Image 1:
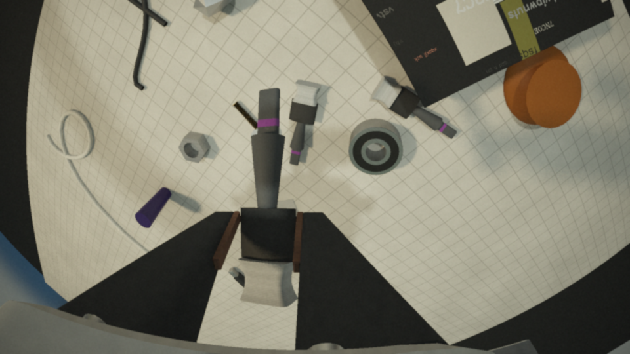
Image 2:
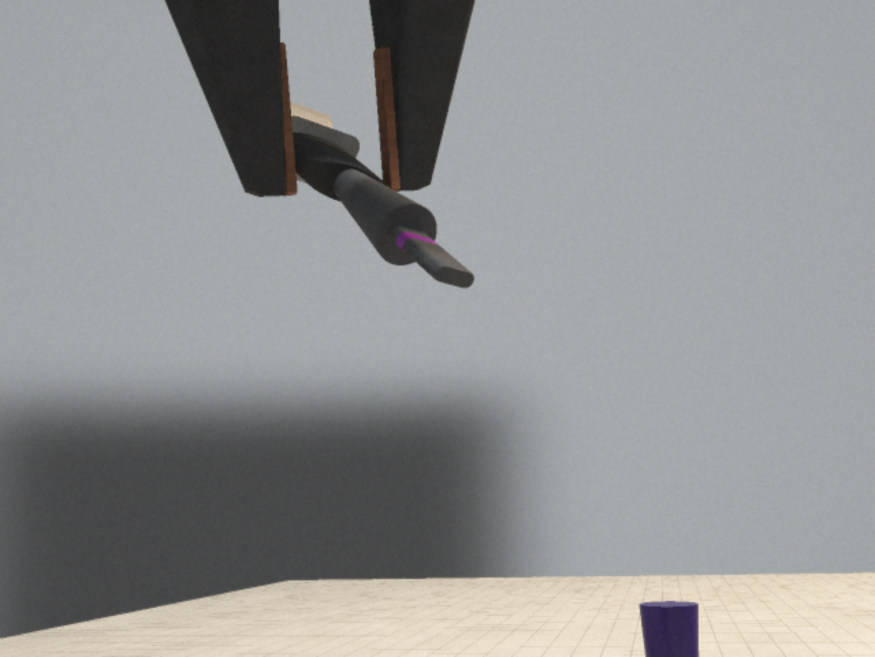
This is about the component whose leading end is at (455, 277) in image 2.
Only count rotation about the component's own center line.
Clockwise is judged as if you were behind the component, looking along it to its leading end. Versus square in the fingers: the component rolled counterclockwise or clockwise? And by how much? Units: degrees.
counterclockwise, 18°
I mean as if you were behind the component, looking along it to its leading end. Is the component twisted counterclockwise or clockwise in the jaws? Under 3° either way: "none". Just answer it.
counterclockwise
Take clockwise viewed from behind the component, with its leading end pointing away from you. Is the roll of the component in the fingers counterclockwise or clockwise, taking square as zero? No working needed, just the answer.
counterclockwise
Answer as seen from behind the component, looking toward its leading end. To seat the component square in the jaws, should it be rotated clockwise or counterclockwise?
clockwise
